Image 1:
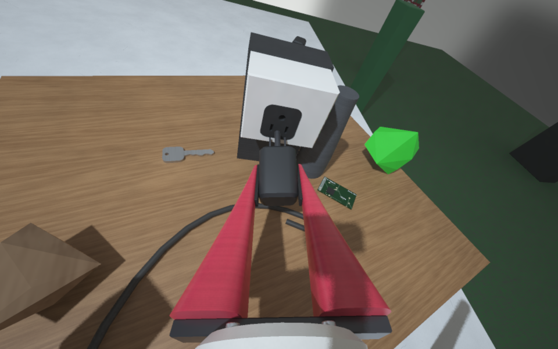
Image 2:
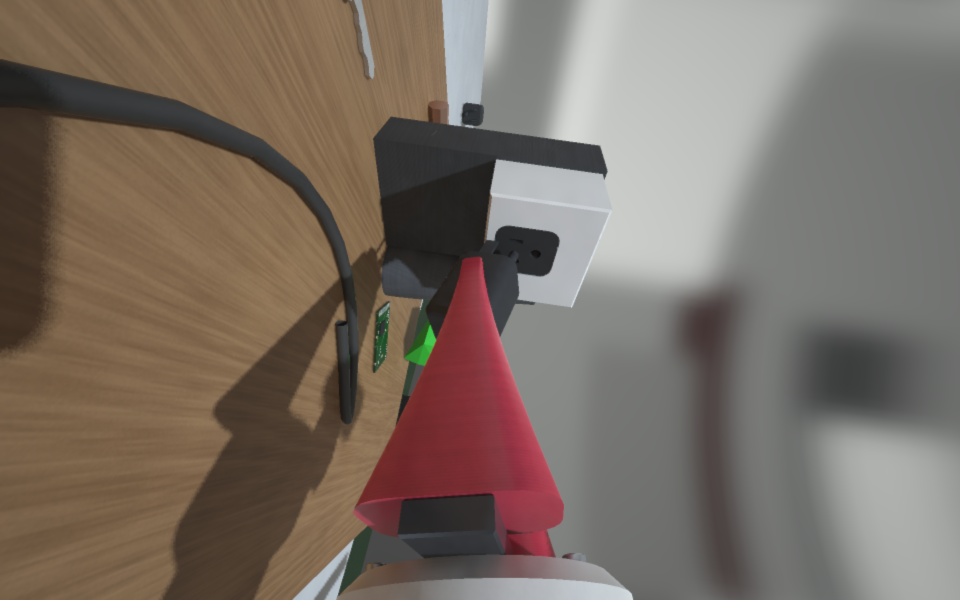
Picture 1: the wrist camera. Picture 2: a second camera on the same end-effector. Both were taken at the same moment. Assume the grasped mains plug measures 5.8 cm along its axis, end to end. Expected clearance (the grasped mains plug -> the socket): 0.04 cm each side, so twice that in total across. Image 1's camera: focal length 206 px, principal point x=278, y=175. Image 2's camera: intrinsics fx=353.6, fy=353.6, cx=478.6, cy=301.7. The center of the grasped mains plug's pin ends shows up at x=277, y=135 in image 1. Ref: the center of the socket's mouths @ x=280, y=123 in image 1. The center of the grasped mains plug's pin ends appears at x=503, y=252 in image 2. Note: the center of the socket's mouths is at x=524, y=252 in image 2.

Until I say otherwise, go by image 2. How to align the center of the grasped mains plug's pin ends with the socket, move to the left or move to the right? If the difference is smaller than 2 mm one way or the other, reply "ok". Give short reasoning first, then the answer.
Tip at x=503, y=252, socket at x=524, y=252
Gap along the axis ≈ 2.4 mm
Pushed straight in, it lands at x=503, y=249
Its miss has a component of 20.5 px to the left
Scale that way ≈ 1.93 px/mm
Offset = 20.5 / 1.93 = 10.6 mm
So: Right
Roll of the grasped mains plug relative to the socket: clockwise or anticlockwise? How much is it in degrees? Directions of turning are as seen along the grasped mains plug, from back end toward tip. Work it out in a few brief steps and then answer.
Across its tip, its midline runs from x=488, y=250 to x=518, y=254
Matched to the socket, that would run from x=488, y=247 to x=518, y=257
So it's rolled about 14° anticlockwise
So: 14 degrees anticlockwise
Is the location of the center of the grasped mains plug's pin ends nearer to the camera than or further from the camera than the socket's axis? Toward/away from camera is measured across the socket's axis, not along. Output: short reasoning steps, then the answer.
Image 2: tip at x=503, y=252, socket at x=524, y=252
Image 1: tip at x=277, y=135, socket at x=280, y=123
Let g be the gap along the axis, d the offset away from image 2's camera, and s the offset to the right in image 2
s ≈ -10.6 mm
In image 2 it looks 0.1 mm out along the axis: 0.61 g + 0.79 d + 0.04 s = 0.1
In image 1 it looks -3.0 mm across the axis (right is positive): 0.98 d + 0.18 s = -3.0
Solving: g = 2.3 mm, d = -1.1 mm
So: Nearer
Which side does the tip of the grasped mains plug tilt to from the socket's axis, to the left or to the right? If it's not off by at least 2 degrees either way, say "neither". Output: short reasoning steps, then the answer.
Tip at x=503, y=252
20 mm back along its center line: x=489, y=277
If it were straight, that would be at x=500, y=278
The difference has a component of 11.2 px to the left
At about 2.09 px/mm, that's 11.2 / 2.09 = 5.4 mm
Its back end leans asin(5.4 / 20) = 16° that way, so its tip points to the right
So: Right
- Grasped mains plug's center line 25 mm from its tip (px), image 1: x=277, y=162
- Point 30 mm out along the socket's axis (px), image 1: x=281, y=150
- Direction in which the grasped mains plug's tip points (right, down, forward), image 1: [-0.02, -0.92, 0.39]
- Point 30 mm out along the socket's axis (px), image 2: x=522, y=292
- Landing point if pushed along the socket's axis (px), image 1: x=277, y=133
